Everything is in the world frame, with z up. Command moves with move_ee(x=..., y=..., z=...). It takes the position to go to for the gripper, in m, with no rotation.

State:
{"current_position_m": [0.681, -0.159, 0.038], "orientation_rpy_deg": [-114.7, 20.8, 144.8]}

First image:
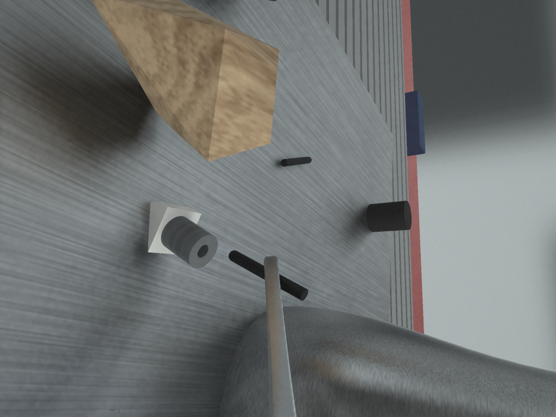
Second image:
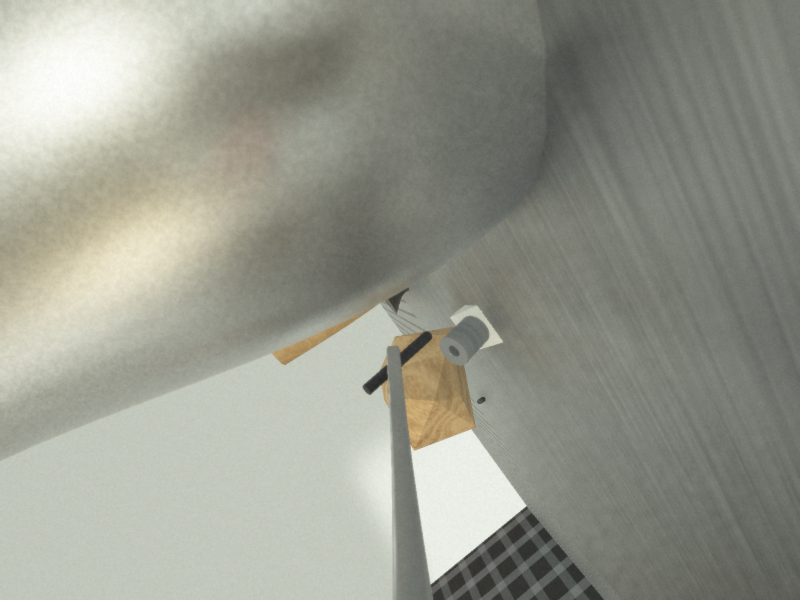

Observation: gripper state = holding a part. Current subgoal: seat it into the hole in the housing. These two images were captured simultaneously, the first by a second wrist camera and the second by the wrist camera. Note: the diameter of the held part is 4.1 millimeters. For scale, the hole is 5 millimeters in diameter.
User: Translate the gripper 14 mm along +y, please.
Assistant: move_ee(x=0.681, y=-0.145, z=0.038)
